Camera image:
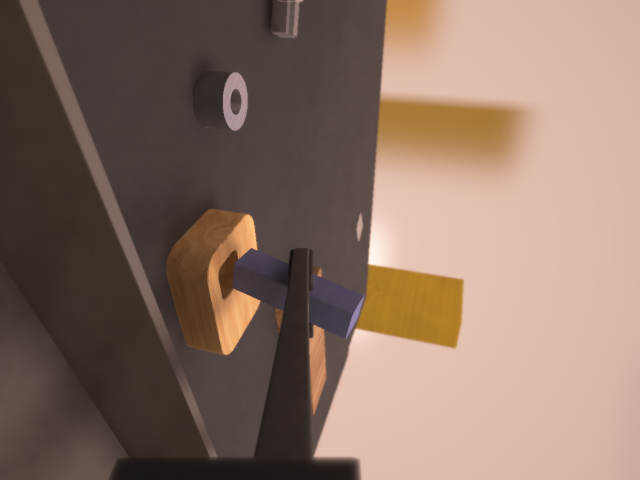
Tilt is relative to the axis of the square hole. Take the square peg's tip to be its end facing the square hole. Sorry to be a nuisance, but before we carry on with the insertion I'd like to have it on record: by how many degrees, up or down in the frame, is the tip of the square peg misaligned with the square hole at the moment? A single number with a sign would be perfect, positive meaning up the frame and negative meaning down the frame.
+13°

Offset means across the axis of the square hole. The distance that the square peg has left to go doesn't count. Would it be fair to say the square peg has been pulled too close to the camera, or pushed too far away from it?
pushed

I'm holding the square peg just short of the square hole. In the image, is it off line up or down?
up

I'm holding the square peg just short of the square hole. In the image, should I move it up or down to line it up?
down

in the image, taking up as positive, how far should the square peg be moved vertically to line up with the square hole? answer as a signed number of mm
-3 mm
